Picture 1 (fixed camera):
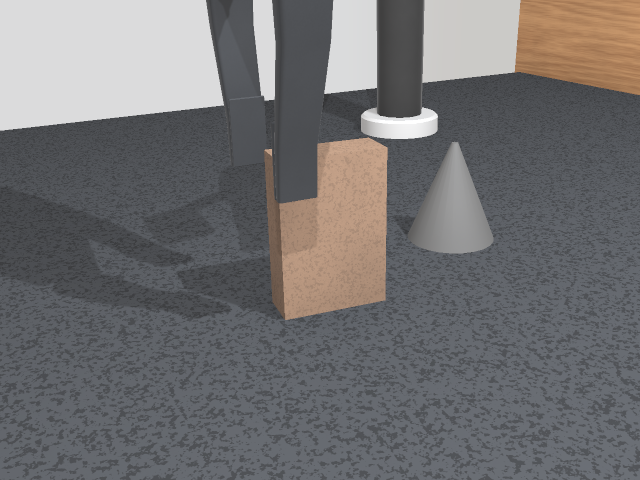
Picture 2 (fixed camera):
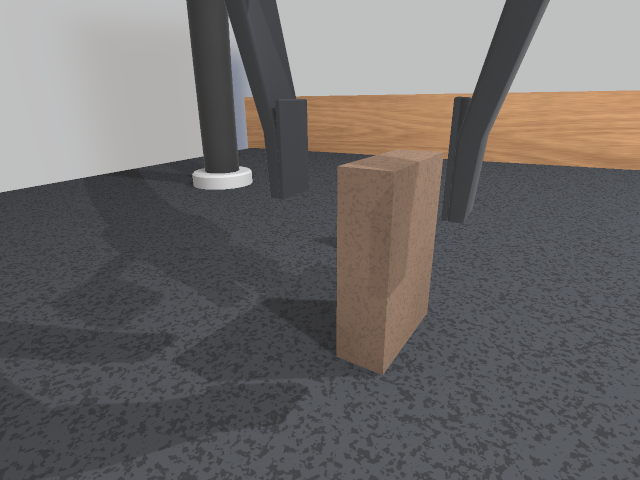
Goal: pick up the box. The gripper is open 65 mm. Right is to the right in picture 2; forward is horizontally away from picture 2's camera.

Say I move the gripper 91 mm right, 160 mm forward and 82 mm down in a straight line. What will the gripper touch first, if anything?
The cone
